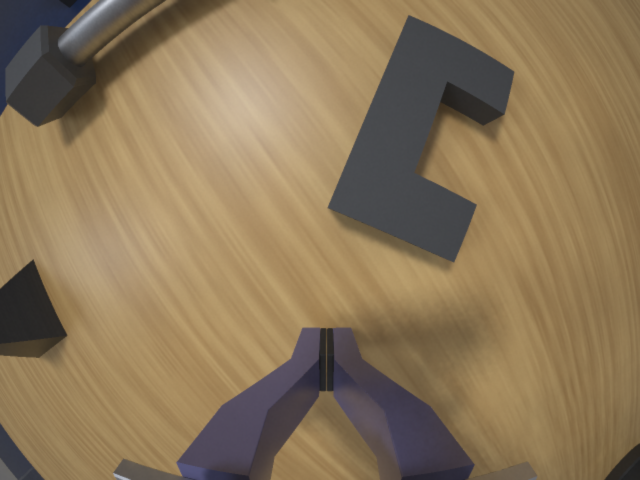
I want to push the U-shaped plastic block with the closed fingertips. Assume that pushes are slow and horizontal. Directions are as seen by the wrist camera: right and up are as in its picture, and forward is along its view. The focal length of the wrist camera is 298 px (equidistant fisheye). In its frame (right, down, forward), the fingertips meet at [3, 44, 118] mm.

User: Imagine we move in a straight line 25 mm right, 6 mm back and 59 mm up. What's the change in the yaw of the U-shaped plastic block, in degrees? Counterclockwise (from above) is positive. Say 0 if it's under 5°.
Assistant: 0
